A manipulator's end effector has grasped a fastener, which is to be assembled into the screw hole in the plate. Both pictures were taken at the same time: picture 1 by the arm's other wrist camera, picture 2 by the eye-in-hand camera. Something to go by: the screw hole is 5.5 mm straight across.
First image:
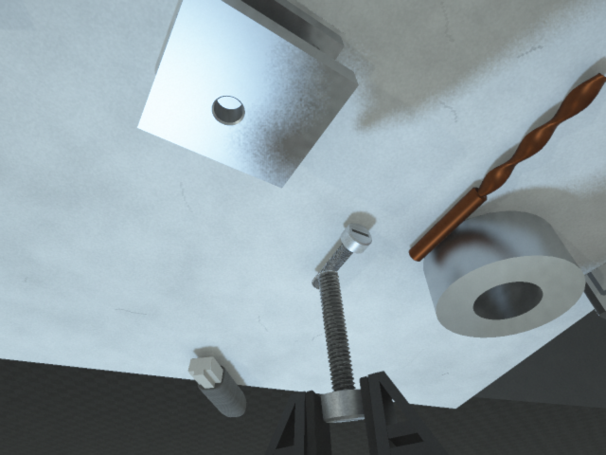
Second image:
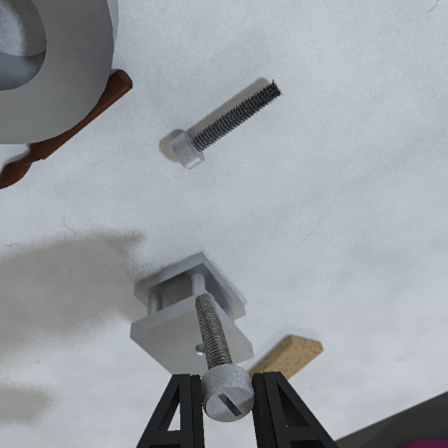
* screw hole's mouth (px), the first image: (228, 111)
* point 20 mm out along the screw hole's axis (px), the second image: (208, 408)
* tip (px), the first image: (327, 274)
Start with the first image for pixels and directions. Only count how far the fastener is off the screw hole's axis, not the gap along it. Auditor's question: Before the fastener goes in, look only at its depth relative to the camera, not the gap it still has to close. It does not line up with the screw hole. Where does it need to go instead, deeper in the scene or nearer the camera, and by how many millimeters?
Nearer the camera, 34 mm
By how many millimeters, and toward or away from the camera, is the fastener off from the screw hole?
34 mm away from the camera.
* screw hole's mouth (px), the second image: (203, 349)
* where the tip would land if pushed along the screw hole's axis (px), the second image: (200, 260)
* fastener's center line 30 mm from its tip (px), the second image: (229, 403)
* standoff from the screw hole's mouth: 14 mm
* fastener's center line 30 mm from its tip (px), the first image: (347, 417)
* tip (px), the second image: (204, 300)
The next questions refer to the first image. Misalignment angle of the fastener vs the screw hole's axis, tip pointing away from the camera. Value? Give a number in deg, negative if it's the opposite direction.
-13
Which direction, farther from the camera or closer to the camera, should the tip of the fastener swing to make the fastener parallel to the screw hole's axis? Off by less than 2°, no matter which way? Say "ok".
farther
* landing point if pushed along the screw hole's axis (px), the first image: (321, 229)
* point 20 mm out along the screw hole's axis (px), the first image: (220, 178)
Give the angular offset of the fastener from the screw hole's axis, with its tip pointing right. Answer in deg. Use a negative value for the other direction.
-1
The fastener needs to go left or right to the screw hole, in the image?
Left
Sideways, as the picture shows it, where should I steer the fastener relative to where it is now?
Further left
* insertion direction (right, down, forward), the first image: [-0.07, -0.73, 0.68]
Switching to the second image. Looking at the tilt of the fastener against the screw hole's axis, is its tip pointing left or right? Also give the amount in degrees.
left, 5°
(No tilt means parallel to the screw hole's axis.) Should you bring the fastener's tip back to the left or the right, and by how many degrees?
The right, 5°
